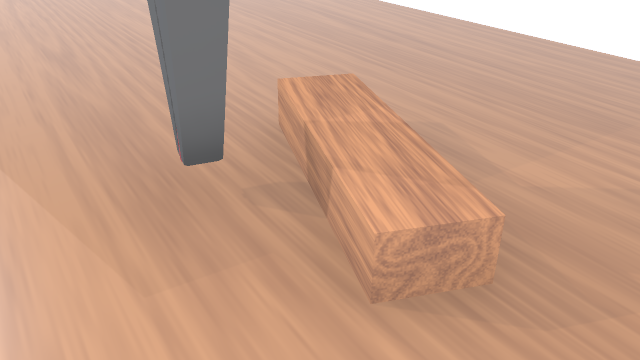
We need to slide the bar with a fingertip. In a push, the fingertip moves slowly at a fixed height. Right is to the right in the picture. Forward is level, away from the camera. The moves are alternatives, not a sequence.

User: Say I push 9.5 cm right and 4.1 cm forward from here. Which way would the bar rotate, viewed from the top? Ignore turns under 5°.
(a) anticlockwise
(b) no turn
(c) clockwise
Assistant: c

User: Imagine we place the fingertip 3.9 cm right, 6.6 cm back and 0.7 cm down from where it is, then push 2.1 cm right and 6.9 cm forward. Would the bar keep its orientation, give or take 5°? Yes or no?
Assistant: No

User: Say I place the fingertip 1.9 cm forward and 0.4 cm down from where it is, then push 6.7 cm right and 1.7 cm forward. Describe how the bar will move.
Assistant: It slides, and turns clockwise by about 30° (seen from above).

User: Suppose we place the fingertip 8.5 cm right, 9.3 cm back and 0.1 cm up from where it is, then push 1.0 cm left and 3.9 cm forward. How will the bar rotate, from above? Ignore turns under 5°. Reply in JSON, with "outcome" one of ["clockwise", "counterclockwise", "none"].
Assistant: {"outcome": "none"}

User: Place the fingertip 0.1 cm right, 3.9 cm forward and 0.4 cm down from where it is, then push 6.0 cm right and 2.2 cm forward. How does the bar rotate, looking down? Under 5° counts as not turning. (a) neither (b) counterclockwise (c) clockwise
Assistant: c

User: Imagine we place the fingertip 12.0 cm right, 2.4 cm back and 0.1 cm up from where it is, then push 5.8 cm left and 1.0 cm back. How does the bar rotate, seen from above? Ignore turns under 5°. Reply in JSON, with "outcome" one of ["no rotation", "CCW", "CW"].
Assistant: {"outcome": "CW"}

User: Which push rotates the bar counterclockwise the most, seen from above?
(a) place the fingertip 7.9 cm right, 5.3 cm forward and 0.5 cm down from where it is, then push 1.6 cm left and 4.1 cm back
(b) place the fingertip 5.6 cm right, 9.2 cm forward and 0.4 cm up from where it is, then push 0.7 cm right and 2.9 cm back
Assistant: (a)

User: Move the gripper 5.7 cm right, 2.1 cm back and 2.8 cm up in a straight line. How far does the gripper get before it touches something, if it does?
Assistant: All the way

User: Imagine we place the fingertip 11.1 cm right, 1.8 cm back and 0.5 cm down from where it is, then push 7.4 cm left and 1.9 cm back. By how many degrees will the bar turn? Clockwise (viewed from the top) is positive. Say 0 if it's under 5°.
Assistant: 42

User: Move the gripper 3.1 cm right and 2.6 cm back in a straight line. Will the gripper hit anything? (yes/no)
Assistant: no

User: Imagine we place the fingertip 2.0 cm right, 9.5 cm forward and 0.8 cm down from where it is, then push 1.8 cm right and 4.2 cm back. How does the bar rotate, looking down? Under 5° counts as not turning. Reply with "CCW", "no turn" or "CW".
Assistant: no turn

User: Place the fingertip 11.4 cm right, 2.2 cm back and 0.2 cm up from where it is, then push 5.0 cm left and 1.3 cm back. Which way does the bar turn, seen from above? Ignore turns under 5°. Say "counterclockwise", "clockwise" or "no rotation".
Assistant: clockwise
